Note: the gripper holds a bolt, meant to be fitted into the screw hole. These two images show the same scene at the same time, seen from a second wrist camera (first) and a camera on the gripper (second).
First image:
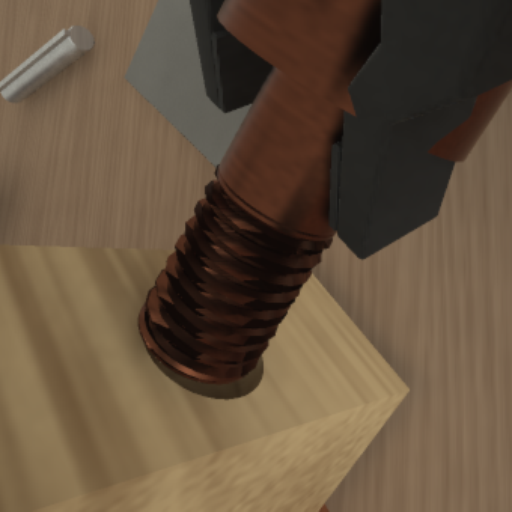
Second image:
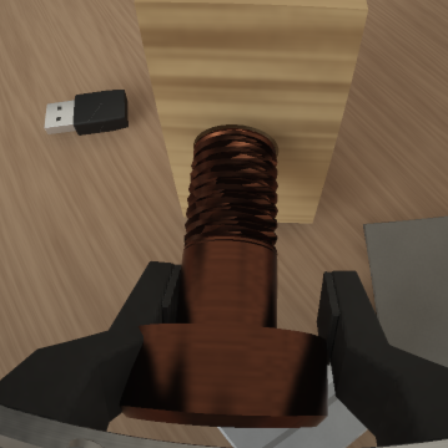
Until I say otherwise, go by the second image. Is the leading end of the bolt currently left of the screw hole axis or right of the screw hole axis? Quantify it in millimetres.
0 mm
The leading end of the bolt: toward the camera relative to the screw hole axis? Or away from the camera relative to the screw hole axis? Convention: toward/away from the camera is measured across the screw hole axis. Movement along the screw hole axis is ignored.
Toward
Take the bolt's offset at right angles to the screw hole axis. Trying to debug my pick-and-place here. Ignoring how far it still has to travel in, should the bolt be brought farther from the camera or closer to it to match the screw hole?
Farther
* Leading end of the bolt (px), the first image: [197, 338]
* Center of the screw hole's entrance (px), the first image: [205, 345]
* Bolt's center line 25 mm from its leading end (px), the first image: [274, 205]
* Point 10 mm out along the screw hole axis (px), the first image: [235, 297]
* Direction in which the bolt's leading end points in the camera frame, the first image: [-0.50, 0.84, 0.22]
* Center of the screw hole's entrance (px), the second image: [235, 150]
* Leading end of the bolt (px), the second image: [235, 150]
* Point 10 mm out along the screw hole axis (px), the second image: [232, 186]
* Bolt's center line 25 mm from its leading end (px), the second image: [230, 250]
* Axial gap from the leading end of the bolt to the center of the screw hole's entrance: 2 mm
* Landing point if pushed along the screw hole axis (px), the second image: [235, 143]
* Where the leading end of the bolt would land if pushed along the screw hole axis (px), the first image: [191, 347]
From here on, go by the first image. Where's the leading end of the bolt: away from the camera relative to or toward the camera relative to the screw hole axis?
Toward
